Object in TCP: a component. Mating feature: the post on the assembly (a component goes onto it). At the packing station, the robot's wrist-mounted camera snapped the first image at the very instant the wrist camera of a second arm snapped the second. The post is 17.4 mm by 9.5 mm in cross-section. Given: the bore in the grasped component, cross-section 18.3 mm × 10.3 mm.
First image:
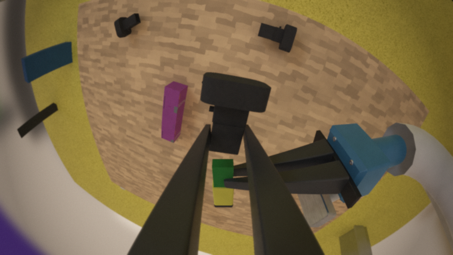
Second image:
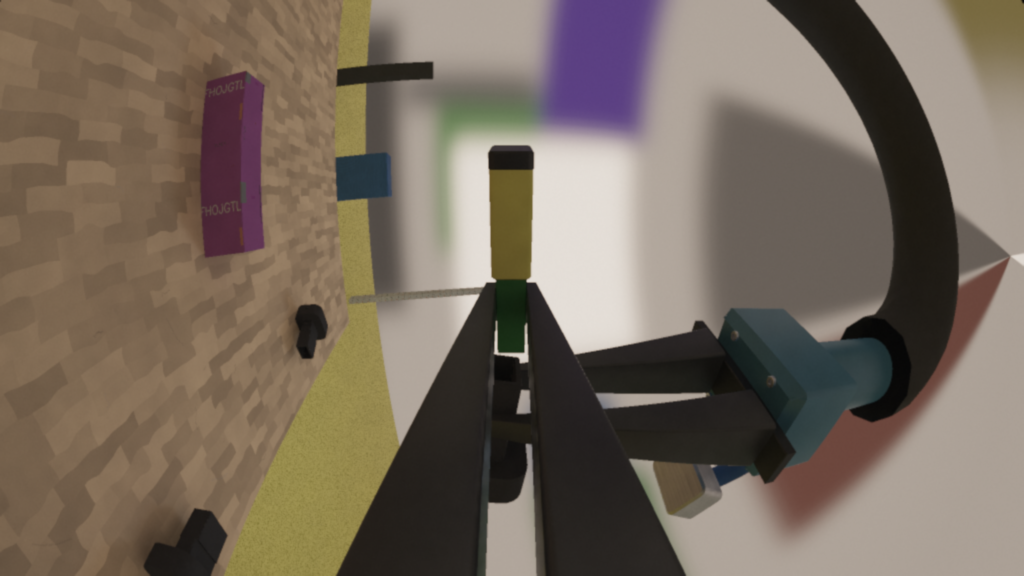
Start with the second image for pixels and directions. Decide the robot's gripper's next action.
Tilt the component's tail end 9.1° right and 9.9° farther from the camera, pivoting on its leading end. Shift the component 3 mm right and 1 mm farther from the camera. Then slide it straight on.
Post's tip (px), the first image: (222, 162)
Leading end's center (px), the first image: (223, 148)
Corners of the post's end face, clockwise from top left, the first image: (212, 158), (233, 158), (233, 167), (211, 167)
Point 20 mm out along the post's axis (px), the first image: (222, 144)
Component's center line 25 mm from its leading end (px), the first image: (229, 118)
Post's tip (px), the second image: (511, 338)
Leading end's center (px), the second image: (502, 368)
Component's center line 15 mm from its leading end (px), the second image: (496, 400)
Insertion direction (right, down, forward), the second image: [0.00, -0.88, -0.47]
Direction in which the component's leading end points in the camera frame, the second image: [0.15, -0.94, -0.30]
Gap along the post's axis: 13 mm
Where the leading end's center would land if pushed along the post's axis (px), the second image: (501, 339)
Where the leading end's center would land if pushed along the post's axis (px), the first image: (223, 160)
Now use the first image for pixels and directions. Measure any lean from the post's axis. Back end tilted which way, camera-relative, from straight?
Away from the camera.
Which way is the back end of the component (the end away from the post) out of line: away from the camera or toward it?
Away from the camera
